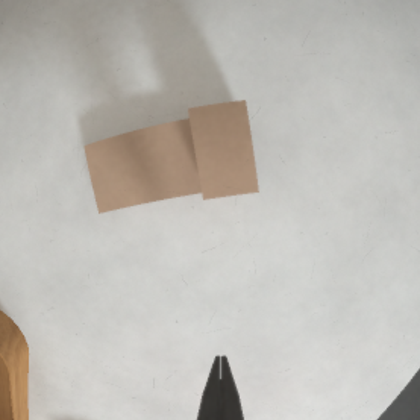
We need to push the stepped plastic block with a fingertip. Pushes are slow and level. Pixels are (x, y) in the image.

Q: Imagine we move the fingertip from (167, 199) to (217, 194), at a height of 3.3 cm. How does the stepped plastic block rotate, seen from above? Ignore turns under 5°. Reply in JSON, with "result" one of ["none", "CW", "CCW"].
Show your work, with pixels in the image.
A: In the image, it goes mostly right.
The center of mass is at (187, 156). Projected to the push's height, it's at (182, 156).
The push's line passes below the center of mass.
Pushing right, below the center of mass, turns it counterclockwise.
Answer: {"result": "CCW"}
